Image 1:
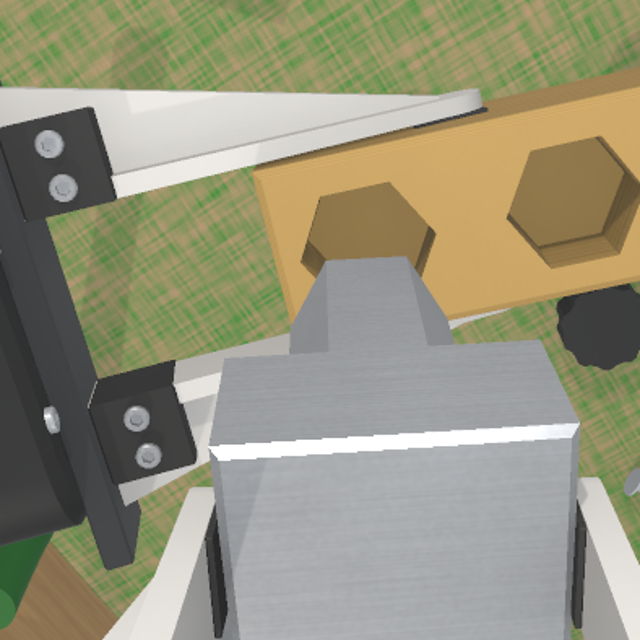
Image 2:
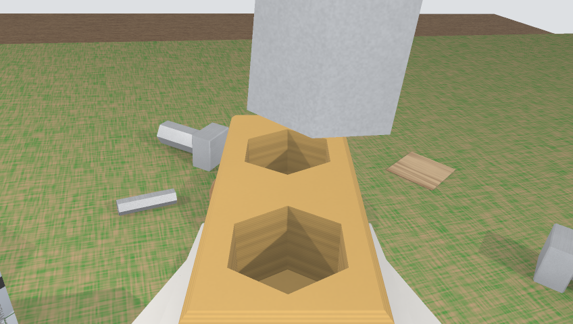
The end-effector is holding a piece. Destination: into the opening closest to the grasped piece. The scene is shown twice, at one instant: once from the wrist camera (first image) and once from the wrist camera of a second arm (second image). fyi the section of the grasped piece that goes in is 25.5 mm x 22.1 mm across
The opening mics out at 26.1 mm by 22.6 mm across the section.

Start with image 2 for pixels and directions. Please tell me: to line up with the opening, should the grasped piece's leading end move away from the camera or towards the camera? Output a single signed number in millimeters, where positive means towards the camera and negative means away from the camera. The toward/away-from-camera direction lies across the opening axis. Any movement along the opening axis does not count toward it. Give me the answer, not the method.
-0.1
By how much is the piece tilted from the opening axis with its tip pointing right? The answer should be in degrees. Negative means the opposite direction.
-6.3
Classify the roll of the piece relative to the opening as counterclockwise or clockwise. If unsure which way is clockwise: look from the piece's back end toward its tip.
Clockwise
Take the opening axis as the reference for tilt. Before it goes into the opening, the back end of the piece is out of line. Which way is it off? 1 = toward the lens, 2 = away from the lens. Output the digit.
2
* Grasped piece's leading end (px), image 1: [369, 322]
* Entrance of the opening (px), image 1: [368, 248]
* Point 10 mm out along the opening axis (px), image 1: [366, 260]
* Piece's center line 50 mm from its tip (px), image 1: [389, 485]
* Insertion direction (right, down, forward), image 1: [-0.01, -0.32, 0.95]
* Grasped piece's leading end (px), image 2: [321, 108]
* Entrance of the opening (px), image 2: [287, 244]
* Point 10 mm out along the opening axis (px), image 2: [287, 203]
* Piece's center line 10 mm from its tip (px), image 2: [331, 47]
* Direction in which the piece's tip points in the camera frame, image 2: [-0.11, 0.88, 0.46]
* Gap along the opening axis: 29.4 mm
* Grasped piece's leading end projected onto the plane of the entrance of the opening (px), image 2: [315, 245]
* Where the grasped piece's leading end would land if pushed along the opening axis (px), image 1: [372, 276]
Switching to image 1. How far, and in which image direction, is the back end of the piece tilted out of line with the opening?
3.9° to the right
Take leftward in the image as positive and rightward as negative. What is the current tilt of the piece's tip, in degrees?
3.9°
